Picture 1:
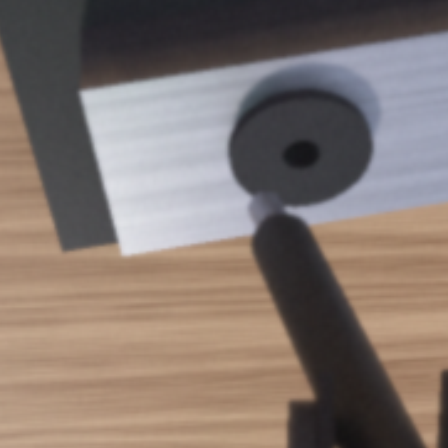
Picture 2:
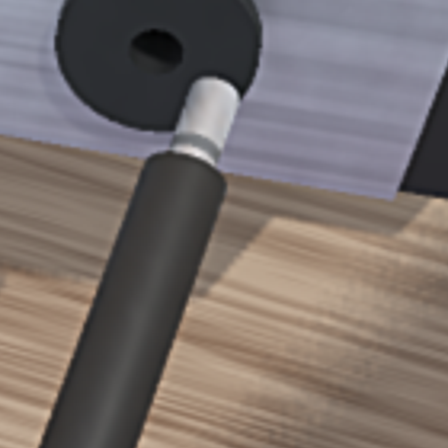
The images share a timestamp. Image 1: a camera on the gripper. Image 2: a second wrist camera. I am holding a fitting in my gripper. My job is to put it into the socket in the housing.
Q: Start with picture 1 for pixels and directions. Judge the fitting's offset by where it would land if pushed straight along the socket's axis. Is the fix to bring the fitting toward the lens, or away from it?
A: Toward the lens, 1.7 mm.

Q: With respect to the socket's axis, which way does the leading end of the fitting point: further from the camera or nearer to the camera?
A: Further

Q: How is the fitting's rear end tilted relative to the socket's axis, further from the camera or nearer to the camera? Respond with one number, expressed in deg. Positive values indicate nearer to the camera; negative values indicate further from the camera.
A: 15

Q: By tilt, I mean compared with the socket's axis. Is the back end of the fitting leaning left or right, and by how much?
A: Right, 9°

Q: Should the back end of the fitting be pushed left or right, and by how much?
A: Left, 9°
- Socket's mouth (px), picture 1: (301, 154)
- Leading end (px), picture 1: (264, 206)
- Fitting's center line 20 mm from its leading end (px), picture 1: (305, 291)
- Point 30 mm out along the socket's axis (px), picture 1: (337, 340)
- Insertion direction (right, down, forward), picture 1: [-0.11, -0.56, 0.82]
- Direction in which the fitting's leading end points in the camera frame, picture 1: [-0.23, -0.31, 0.92]
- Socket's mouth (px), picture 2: (156, 52)
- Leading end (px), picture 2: (215, 93)
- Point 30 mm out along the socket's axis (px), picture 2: (111, 301)
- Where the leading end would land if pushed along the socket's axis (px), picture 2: (222, 46)
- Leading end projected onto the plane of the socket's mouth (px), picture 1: (259, 172)

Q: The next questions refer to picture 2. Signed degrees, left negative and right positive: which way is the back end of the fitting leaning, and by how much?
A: -10°

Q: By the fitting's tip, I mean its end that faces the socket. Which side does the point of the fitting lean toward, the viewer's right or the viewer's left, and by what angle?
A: The viewer's right, 10°

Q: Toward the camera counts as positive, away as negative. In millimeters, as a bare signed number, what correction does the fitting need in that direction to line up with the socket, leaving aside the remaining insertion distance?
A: -1.6

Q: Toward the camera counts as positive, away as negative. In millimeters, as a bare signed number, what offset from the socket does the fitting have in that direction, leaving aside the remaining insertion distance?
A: 1.6

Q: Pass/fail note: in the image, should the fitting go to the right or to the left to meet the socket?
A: To the left
